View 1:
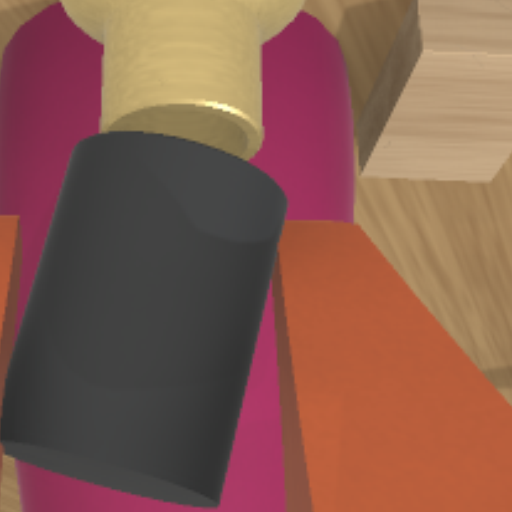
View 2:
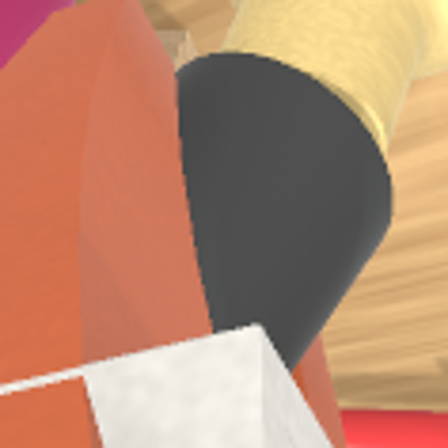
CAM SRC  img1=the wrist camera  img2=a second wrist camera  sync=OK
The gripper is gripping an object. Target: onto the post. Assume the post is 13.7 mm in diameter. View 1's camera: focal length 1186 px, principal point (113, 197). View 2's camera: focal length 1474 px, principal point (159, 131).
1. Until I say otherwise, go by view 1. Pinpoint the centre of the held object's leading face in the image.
(179, 178)

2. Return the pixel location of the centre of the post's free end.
(181, 143)

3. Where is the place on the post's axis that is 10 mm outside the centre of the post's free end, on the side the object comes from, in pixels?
(180, 252)

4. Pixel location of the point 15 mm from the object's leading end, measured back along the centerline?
(134, 350)

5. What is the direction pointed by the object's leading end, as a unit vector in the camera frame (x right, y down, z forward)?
[0.26, -0.91, 0.32]

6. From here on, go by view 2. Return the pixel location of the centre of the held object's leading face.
(273, 162)

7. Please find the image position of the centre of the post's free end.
(290, 128)

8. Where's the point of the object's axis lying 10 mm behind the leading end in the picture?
(201, 250)

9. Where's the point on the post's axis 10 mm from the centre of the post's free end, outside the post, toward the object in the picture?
(246, 239)

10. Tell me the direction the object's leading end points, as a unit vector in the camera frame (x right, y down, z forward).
[0.52, -0.56, 0.64]

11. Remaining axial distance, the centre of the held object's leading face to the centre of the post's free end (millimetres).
3.2 mm

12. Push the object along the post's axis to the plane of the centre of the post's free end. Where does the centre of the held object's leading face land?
(286, 127)

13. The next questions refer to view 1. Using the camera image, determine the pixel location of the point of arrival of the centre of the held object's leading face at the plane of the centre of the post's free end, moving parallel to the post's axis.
(179, 144)

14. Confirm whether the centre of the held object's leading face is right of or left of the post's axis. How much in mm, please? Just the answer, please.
0.1 mm left

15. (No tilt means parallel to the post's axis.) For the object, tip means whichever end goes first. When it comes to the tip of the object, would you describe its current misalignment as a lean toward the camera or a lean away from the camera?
Toward

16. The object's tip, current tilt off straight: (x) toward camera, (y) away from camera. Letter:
x

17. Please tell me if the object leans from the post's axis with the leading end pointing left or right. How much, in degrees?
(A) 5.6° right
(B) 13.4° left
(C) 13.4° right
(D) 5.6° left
C

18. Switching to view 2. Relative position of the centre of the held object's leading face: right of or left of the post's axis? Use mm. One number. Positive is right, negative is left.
-0.3
